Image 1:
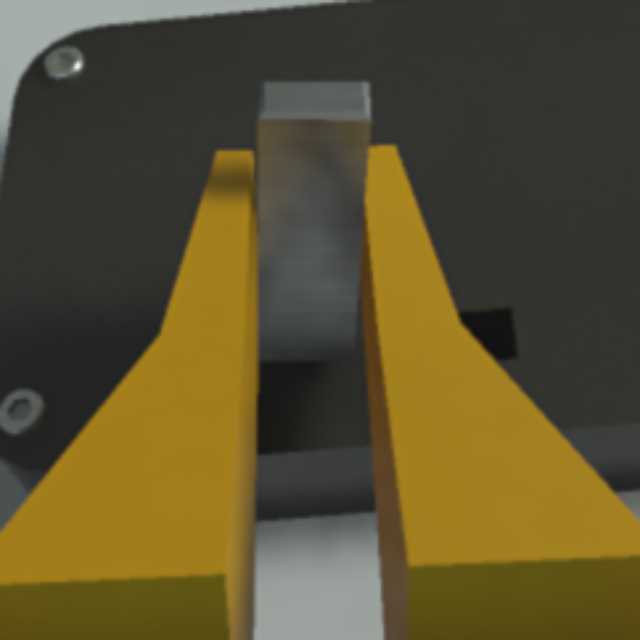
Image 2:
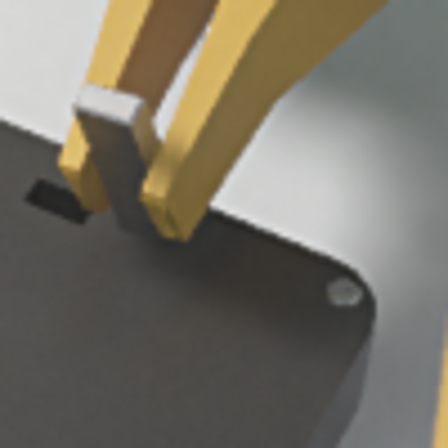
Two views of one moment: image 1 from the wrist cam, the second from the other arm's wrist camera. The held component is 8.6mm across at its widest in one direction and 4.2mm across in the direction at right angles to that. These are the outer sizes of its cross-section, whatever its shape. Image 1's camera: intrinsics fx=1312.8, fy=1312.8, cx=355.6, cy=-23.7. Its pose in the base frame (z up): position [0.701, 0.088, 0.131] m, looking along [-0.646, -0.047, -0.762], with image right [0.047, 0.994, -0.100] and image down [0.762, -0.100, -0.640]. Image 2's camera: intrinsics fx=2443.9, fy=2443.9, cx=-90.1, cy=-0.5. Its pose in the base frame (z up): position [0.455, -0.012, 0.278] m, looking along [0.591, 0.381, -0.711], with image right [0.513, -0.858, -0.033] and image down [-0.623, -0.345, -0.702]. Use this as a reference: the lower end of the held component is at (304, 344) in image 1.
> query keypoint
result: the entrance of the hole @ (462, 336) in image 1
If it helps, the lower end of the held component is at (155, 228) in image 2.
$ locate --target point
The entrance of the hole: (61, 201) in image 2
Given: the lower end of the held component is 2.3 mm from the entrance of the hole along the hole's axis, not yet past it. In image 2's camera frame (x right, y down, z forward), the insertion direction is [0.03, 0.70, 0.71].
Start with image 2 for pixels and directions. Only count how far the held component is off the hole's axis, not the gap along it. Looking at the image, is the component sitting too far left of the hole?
No
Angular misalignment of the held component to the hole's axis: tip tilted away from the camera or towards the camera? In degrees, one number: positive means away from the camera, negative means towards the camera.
7
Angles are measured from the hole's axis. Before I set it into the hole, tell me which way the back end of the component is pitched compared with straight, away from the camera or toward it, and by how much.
Toward the camera by 7°
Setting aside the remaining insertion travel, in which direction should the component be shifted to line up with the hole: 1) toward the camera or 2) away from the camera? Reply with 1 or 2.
2
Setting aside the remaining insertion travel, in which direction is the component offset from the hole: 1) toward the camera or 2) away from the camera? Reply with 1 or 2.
1
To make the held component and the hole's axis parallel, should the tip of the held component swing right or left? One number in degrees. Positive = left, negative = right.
13
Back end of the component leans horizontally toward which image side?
Left
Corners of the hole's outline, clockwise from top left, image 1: (410, 316), (509, 307), (516, 357), (414, 366)
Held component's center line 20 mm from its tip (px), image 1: (310, 190)
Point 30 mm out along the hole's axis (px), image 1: (447, 163)
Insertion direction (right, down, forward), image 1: [0.10, 0.64, 0.76]
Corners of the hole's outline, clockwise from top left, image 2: (40, 177), (99, 202), (82, 226), (23, 200)
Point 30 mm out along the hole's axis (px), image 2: (63, 52)
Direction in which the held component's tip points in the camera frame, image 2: [0.28, 0.60, 0.75]
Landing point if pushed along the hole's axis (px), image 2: (155, 238)
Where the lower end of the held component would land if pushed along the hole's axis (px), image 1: (308, 354)
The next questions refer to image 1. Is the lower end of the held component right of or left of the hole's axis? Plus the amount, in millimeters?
14.3 mm left
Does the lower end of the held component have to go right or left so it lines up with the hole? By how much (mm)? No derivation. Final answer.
14.3 mm right
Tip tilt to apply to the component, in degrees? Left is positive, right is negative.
-10°
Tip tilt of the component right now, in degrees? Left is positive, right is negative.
+10°
